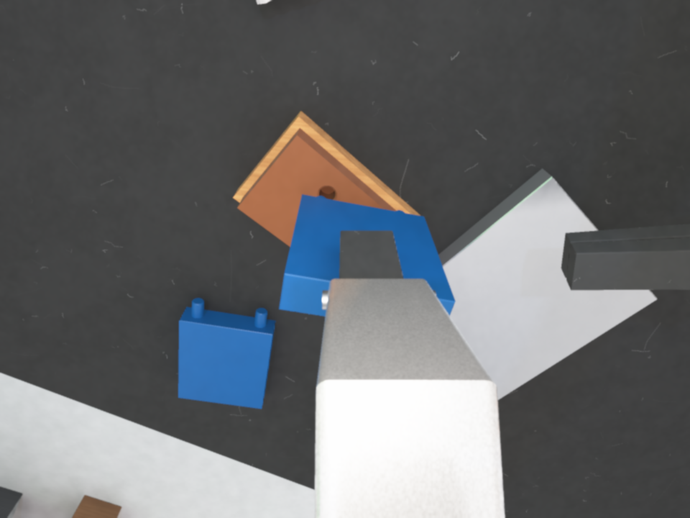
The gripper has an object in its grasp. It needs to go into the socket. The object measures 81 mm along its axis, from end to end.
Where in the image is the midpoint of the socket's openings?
(356, 219)
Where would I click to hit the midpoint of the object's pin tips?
(359, 209)
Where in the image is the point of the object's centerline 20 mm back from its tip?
(361, 226)
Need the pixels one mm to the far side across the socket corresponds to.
1.8
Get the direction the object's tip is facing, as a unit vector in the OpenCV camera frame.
[0.00, -0.50, 0.87]
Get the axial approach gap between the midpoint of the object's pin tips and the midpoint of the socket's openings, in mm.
2 mm
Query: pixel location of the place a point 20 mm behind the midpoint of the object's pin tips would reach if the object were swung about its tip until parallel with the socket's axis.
(361, 226)
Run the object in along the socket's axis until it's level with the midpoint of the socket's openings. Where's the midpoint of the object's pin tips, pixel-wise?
(359, 207)
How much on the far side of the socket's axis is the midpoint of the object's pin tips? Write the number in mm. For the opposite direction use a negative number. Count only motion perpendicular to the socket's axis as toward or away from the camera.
-6
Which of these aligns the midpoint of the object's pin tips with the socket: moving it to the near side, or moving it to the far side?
far side
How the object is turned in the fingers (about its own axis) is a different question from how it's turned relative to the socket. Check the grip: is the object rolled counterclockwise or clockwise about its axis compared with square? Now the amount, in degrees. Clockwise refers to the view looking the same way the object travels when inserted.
clockwise, 11°
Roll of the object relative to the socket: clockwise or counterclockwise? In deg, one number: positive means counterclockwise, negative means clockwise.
30
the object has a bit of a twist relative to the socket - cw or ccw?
ccw
